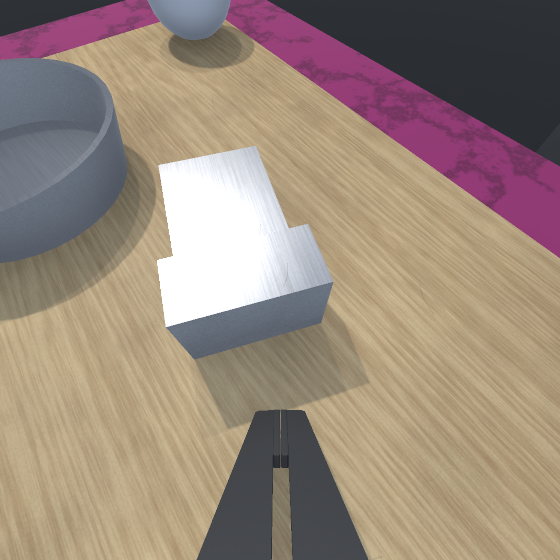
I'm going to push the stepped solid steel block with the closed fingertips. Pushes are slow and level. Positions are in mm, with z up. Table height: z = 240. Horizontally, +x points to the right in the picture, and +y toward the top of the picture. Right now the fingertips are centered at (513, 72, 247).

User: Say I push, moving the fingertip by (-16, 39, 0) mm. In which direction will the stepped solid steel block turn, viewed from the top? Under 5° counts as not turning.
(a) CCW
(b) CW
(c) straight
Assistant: c
